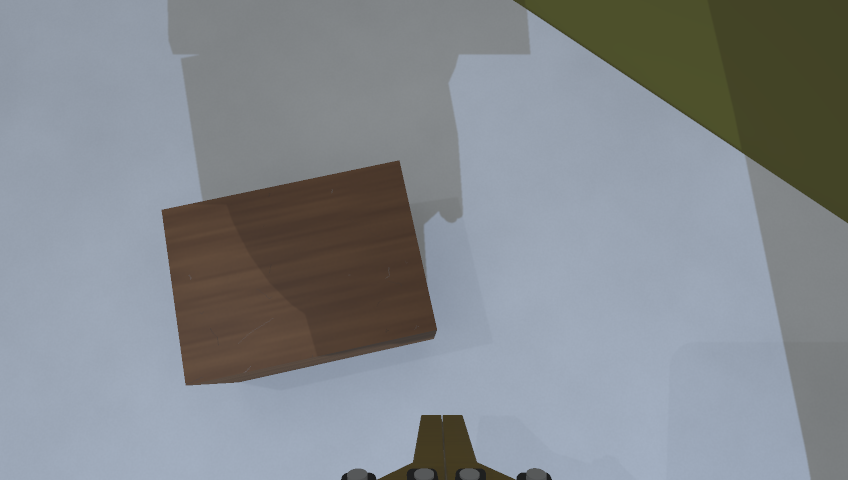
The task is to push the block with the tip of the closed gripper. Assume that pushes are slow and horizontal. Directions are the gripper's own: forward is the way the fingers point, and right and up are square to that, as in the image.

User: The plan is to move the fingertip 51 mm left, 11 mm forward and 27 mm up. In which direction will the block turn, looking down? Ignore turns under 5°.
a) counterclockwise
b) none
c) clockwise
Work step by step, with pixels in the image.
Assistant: The push goes from [441, 443] to [268, 339].
In the image, it goes mostly left.
The center of mass is at [312, 281]. Projected to the push's height, it's at [299, 270].
The push's line passes below the center of mass.
Pushing left, below the center of mass, turns it clockwise.
Answer: c
